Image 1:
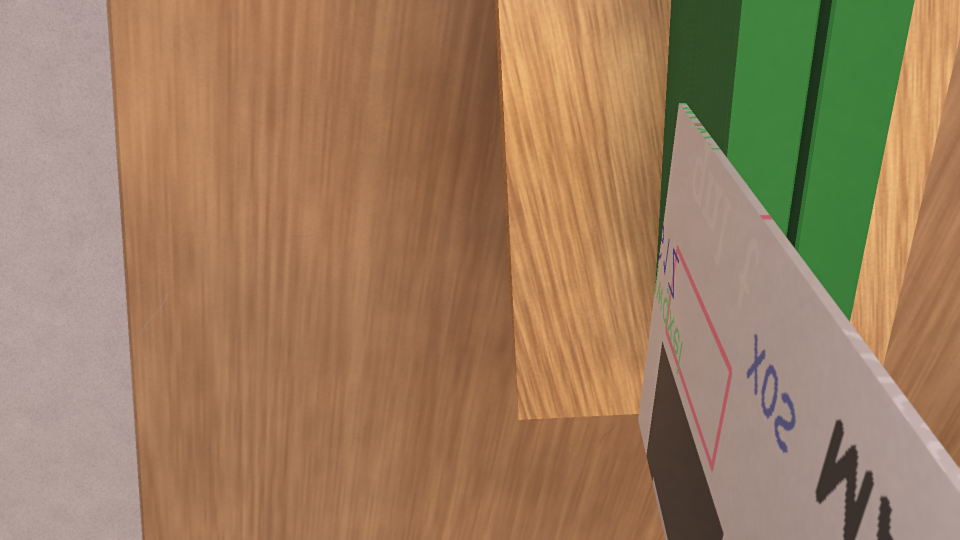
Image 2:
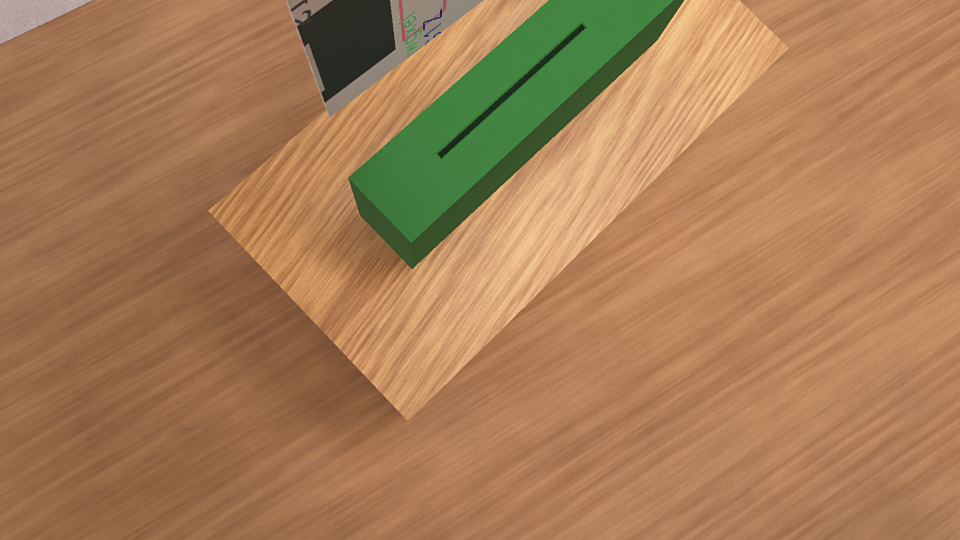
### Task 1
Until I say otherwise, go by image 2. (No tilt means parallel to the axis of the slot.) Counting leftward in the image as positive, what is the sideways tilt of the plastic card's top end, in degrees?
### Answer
2°
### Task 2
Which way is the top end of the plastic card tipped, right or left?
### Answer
It's tipped left.
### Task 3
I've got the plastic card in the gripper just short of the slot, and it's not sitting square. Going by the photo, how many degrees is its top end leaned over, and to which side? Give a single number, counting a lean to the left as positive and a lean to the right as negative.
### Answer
2°
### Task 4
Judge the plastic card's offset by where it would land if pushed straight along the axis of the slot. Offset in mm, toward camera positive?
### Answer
-1.8 mm
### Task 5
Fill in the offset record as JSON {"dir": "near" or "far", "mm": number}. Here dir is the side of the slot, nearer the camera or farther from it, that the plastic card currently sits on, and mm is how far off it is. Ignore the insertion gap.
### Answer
{"dir": "far", "mm": 1.8}
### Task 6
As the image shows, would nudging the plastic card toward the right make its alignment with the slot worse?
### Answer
No
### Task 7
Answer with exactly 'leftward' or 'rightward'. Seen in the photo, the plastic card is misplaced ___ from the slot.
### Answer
leftward
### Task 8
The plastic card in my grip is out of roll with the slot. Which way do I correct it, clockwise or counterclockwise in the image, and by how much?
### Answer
Counterclockwise, by 4°.
